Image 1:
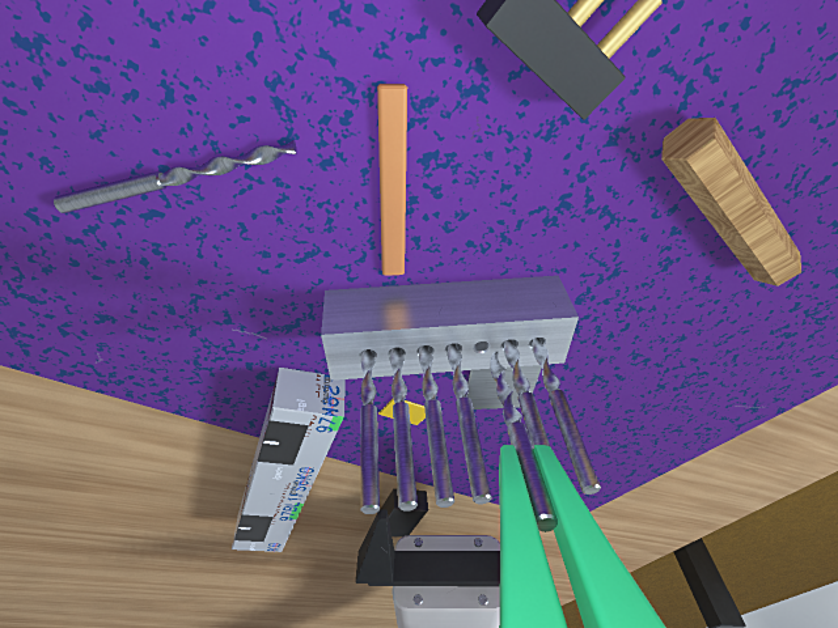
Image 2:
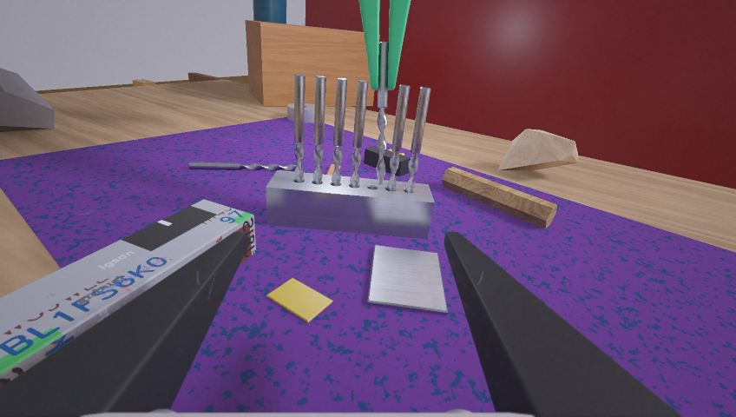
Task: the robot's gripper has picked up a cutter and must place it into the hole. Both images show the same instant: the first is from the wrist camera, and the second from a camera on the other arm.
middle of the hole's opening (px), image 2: (372, 187)
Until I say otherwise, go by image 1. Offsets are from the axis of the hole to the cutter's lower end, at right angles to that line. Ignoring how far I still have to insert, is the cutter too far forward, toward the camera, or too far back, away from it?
It's too far back.
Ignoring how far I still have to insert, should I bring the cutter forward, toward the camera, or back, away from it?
I should bring it forward.
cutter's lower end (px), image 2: (380, 184)
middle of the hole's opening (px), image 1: (481, 347)
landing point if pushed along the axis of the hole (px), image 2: (380, 189)
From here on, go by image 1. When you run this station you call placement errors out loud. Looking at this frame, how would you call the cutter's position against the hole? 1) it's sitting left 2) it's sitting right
2
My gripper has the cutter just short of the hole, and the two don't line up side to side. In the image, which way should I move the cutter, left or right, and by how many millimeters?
Left, 3 mm
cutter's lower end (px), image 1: (494, 357)
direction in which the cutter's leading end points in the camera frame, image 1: [0.00, -0.38, 0.92]
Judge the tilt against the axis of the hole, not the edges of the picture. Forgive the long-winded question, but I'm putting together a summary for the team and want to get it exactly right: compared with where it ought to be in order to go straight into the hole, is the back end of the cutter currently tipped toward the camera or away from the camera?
Toward
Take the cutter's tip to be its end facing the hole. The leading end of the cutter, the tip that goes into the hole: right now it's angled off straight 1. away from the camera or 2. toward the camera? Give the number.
1
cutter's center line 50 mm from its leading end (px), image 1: (523, 450)
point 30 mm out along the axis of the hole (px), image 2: (378, 134)
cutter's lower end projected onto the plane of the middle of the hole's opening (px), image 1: (492, 350)
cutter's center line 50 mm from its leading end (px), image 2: (382, 90)
